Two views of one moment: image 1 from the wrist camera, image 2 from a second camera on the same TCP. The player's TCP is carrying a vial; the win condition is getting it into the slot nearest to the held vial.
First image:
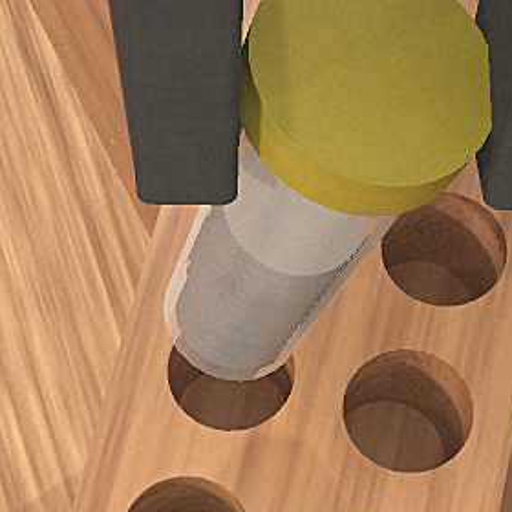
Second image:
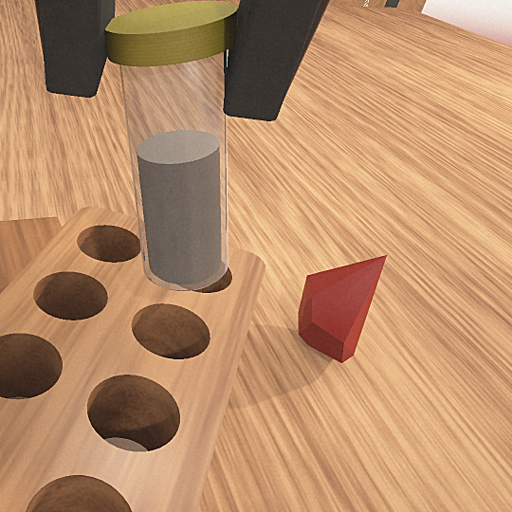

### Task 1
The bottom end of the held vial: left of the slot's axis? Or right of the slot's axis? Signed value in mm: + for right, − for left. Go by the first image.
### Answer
0.1
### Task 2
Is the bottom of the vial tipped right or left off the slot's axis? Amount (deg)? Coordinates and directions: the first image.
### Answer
left, 14°
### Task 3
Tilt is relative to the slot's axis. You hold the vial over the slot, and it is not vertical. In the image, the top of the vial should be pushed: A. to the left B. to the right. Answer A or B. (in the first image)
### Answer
A
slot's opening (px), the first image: (231, 369)
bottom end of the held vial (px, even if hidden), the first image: (231, 317)
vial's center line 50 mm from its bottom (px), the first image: (359, 96)
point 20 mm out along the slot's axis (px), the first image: (230, 316)
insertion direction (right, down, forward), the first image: [0.03, 0.24, 0.97]
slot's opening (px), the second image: (170, 329)
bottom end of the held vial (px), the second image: (185, 267)
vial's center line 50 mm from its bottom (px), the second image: (170, 41)
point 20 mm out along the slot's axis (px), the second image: (185, 267)
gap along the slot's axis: 19.8 mm
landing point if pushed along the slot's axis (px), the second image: (170, 329)
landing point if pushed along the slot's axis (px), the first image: (232, 369)
